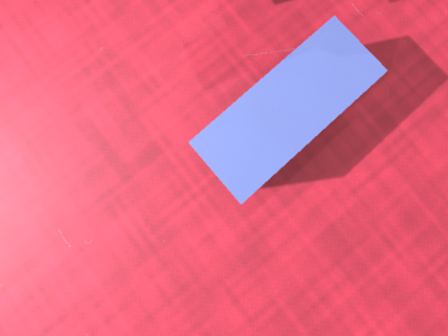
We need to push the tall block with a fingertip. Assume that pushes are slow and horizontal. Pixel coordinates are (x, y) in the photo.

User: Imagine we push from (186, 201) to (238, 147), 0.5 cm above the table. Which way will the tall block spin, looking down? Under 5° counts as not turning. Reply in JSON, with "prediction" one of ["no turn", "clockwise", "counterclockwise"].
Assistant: {"prediction": "no turn"}
